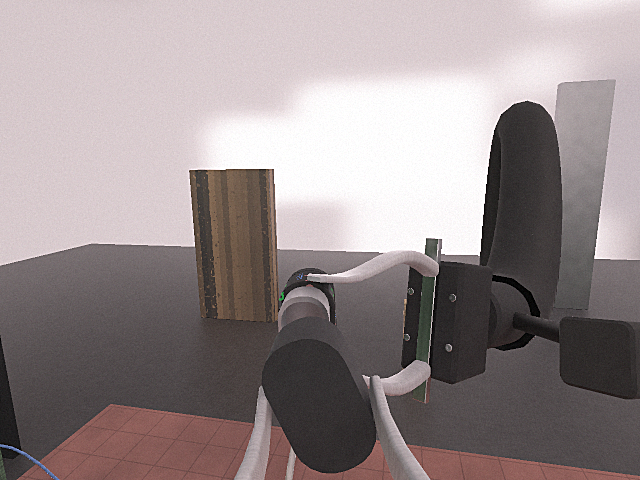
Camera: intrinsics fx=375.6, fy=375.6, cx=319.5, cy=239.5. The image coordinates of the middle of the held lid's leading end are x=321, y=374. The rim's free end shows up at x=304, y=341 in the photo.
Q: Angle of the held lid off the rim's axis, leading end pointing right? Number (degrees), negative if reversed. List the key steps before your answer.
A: Leading end at x=321, y=374
20 mm back along its center line: x=319, y=403
If it were straight, that would be at x=319, y=403
The difference has a component of 0.0 px right
At about 3.04 px/mm, that's 0.0 / 3.04 = 0.0 mm
Its tail end leans asin(0.0 / 20) = 0° that way
Answer: 0
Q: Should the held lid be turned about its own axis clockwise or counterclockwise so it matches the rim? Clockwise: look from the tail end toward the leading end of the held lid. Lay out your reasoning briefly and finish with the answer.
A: Across its leading end, its midline runs from x=288, y=389 to x=354, y=359
Matched to the rim, that would run from x=284, y=376 to x=358, y=372
So it's rolled about 22° counterclockwise
Answer: clockwise
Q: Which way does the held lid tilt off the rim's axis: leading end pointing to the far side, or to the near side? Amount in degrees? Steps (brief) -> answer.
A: If it were straight, the held lid would be seen about 26° from end-on
It's seen about 26° from end-on
Its tail end leans 26 - 26 = 0°
Answer: 0°
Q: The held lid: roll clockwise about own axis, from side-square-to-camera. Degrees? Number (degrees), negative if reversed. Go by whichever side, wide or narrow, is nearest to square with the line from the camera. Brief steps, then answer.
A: Across its leading end, its midline runs from x=288, y=389 to x=354, y=359
Square to the camera, that would run from x=284, y=371 to x=358, y=377
So it's rolled about 29° counterclockwise
Answer: -29
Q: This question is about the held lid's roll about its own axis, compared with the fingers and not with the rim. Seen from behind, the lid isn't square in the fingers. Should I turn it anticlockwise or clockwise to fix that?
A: clockwise
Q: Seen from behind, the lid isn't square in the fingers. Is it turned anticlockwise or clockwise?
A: anticlockwise
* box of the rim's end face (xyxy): [277, 296, 331, 385]
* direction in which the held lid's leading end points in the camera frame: [0.03, -0.12, 0.99]
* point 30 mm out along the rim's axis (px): x=298, y=371
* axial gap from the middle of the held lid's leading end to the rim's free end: 29.0 mm
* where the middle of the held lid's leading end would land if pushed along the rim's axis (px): x=323, y=344
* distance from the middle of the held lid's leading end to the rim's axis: 8.6 mm
